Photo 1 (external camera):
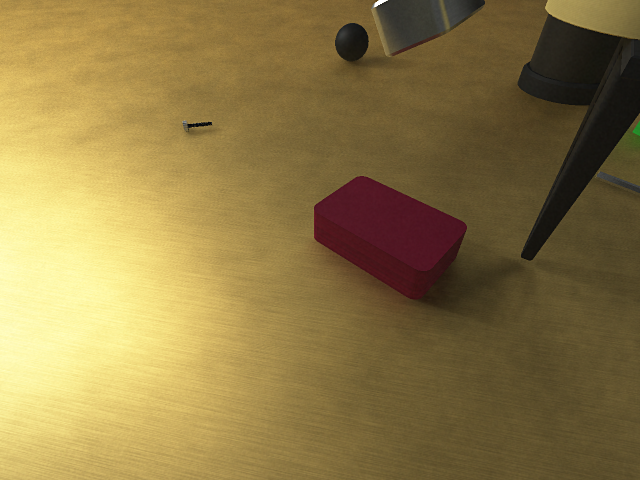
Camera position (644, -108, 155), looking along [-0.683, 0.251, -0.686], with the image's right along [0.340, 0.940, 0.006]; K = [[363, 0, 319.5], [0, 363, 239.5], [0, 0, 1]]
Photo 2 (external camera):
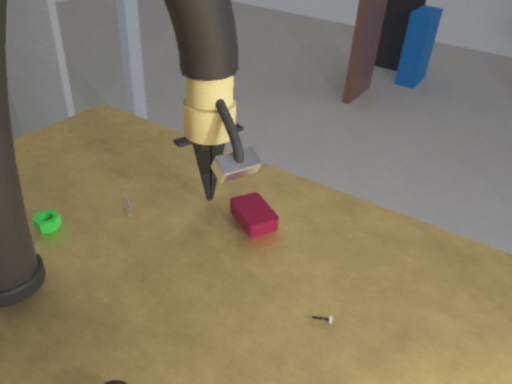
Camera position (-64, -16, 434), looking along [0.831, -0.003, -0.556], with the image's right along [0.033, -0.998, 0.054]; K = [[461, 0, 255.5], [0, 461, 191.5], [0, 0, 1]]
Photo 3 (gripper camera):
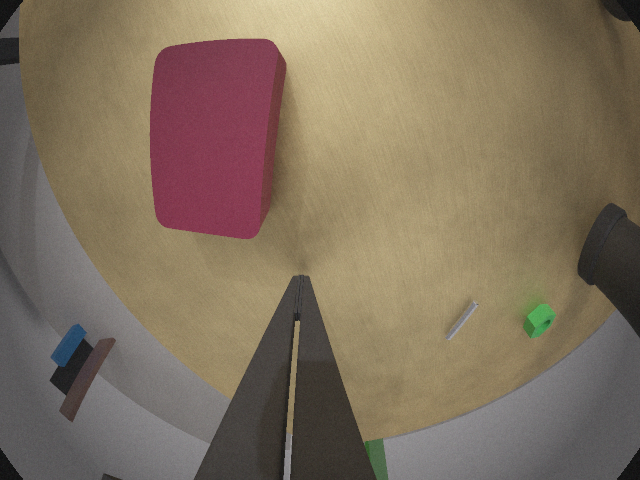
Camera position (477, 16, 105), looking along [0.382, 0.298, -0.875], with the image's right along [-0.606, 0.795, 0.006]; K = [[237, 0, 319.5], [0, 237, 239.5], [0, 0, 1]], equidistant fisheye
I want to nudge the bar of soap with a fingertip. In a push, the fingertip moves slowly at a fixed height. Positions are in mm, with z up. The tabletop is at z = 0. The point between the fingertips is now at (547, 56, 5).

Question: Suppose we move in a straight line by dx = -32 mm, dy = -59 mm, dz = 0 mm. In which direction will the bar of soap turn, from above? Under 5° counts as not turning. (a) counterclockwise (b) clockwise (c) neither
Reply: c

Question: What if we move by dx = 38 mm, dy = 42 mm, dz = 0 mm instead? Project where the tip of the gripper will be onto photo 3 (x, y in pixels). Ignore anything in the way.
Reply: (320, 341)

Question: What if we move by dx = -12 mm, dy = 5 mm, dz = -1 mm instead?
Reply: (322, 268)
